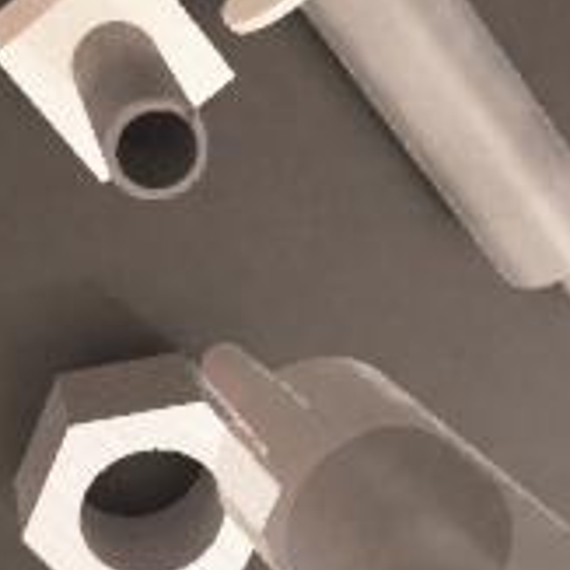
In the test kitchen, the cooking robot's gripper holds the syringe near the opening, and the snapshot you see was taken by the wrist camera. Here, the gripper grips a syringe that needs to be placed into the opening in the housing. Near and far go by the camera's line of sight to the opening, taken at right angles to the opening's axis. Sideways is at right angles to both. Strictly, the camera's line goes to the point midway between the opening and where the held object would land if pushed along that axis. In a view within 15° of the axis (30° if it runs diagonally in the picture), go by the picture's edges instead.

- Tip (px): (223,365)
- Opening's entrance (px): (157,150)
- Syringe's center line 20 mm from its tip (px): (316,457)
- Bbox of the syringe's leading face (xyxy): [200, 342, 246, 388]
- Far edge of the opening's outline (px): (173,185)
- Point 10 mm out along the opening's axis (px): (172,180)
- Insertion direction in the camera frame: [-0.13, -0.42, 0.90]
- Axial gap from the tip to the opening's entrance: 27 mm
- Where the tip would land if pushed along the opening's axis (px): (177,260)
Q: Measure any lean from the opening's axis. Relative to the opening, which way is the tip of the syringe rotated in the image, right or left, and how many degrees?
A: Left, 11 degrees
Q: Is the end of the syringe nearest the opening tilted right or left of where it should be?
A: left
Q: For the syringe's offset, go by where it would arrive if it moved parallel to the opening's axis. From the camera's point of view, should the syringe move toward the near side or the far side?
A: Toward the near side.
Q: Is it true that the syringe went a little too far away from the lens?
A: Yes
